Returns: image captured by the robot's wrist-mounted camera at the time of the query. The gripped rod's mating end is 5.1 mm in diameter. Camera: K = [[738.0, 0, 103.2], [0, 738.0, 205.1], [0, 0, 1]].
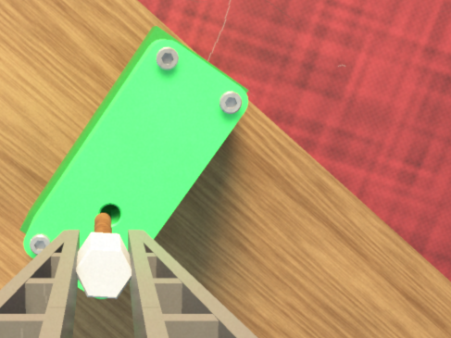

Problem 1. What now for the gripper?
Shift the gripped rod 2 mm right and 1 mm toward the bottom of the picture. Then guide it straight in.

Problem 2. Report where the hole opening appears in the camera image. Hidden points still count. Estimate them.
(110, 214)

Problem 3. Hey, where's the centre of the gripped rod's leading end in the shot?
(102, 220)

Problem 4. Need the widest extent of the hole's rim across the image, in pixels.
21

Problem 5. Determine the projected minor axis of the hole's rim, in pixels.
20

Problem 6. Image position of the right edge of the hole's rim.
(120, 215)

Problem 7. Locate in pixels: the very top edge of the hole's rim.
(110, 204)

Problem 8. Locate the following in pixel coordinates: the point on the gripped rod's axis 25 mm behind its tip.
(103, 241)

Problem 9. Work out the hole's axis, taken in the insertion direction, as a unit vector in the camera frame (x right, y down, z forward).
[0.01, -0.23, 0.97]

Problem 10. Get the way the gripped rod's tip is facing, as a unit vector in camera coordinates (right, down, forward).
[-0.01, -0.20, 0.98]

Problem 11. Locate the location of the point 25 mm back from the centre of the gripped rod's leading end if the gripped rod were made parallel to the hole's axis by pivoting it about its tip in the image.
(101, 243)

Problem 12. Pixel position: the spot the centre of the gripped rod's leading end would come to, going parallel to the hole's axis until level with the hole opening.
(103, 210)
